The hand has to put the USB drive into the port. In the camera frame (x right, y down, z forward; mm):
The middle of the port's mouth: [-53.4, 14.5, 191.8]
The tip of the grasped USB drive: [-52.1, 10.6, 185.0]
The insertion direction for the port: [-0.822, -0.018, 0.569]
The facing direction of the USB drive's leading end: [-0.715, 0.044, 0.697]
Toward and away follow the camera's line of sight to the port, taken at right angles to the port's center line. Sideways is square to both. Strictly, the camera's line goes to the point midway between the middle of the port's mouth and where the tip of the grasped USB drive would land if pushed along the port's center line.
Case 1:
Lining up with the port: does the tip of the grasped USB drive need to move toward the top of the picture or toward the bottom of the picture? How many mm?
Down, 3.3 mm

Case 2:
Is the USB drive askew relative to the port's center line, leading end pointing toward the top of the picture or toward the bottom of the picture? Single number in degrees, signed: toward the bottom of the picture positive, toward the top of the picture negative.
2

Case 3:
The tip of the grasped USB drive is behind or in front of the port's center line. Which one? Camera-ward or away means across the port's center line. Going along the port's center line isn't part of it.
In front

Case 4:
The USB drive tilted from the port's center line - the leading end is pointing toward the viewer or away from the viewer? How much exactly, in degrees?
Away, 10°
